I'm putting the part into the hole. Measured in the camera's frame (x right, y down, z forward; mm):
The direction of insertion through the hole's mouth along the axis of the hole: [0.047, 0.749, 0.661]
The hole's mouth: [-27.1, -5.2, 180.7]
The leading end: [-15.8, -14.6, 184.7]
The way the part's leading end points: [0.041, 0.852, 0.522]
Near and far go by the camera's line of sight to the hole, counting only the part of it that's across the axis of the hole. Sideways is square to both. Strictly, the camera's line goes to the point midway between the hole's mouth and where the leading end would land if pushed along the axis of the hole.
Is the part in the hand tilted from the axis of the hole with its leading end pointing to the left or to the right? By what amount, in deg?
2° left

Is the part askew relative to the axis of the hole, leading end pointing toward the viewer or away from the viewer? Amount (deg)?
10° toward

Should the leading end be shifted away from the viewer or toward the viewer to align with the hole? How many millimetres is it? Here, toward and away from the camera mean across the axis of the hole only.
7.0 mm toward

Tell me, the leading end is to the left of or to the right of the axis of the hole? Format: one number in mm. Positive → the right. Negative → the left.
13.0
